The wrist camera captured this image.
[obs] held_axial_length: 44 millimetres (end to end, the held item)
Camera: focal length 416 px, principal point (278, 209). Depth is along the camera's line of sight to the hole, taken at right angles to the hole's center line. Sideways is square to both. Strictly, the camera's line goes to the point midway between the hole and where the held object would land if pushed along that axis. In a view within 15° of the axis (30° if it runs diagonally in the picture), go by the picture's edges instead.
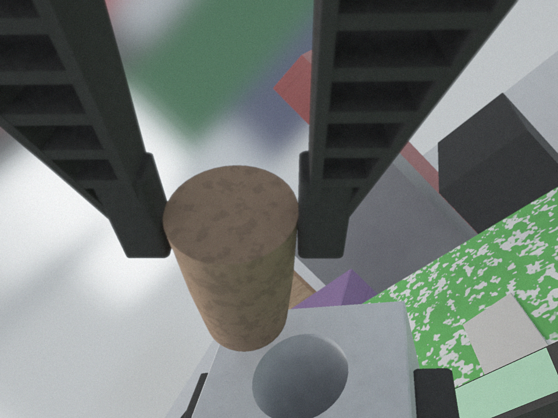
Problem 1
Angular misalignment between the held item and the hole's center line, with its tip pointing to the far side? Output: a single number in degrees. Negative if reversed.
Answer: 20.8
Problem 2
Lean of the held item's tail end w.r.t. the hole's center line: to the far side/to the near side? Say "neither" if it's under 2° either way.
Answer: Near side
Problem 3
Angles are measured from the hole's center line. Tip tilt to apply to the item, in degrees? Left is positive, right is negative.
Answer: -9.6°
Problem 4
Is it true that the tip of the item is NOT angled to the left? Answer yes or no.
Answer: no
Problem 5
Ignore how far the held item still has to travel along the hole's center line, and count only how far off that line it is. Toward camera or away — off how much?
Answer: 16.7 mm away from the camera.
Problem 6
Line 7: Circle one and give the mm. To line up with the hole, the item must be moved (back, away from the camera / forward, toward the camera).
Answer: Forward, toward the camera, 16.7 mm
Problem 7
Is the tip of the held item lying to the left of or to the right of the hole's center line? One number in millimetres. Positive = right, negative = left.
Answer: -5.8
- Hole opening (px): (299, 373)
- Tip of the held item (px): (246, 312)
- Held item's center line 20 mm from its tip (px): (240, 273)
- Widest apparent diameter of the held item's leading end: 82 px
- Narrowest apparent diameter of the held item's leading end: 73 px
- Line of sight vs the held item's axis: 29.6°
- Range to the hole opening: 12.3 cm
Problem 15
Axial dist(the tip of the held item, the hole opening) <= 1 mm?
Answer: No
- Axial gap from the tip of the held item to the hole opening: 13.9 mm
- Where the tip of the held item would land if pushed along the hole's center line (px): (262, 343)
